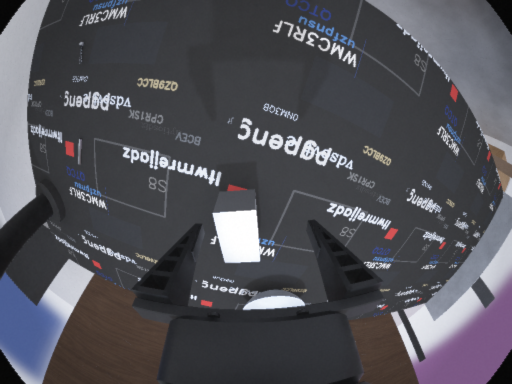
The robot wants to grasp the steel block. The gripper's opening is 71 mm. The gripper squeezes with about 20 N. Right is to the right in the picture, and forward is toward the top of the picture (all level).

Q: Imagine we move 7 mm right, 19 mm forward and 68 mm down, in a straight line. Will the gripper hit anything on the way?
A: No
